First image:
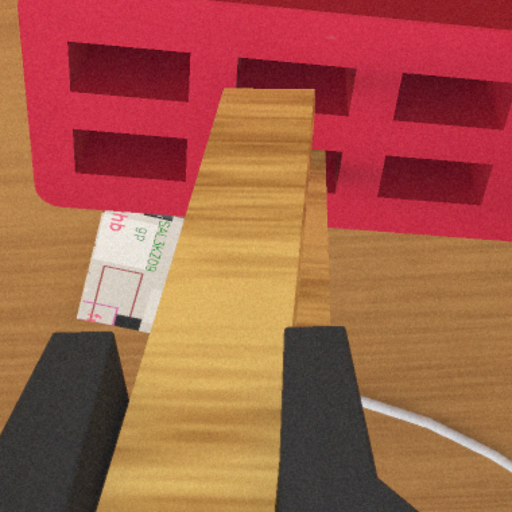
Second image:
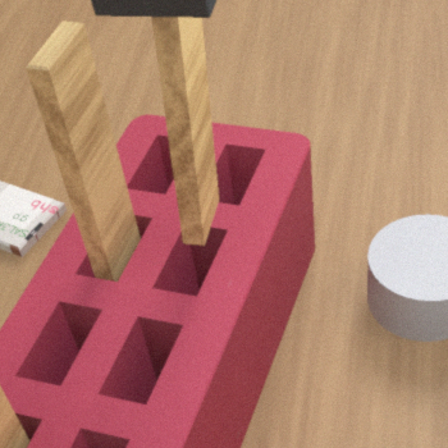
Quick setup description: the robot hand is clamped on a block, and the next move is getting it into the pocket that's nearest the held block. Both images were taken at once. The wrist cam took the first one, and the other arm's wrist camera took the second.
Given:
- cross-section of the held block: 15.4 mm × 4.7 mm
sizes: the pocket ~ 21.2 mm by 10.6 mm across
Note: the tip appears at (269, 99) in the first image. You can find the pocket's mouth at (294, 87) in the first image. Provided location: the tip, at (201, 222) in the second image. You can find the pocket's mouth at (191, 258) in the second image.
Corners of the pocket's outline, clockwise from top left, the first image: (237, 57), (356, 68), (348, 116), (234, 106)
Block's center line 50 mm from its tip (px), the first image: (223, 341)
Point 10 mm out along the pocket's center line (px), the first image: (293, 120)
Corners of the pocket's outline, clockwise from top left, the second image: (185, 223), (228, 229), (197, 296), (152, 288)
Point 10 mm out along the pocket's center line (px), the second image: (184, 225)
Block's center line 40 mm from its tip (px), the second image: (182, 58)
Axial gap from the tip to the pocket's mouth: 7.4 mm
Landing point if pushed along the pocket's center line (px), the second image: (206, 246)
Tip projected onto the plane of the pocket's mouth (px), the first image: (271, 75)

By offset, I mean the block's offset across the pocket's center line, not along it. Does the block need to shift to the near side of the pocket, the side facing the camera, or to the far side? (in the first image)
far

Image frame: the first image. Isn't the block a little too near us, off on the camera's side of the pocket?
Yes

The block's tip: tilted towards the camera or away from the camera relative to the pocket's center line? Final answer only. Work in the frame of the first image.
Away

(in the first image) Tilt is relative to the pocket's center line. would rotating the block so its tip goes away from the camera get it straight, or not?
no

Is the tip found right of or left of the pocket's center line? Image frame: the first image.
Left

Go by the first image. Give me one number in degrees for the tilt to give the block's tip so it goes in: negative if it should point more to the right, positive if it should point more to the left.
+3°

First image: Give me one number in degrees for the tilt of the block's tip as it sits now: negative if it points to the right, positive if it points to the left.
-3°

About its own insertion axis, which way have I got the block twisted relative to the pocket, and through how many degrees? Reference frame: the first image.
Counterclockwise, through 8 degrees.

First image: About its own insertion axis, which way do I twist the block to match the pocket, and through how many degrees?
Clockwise, through 8 degrees.
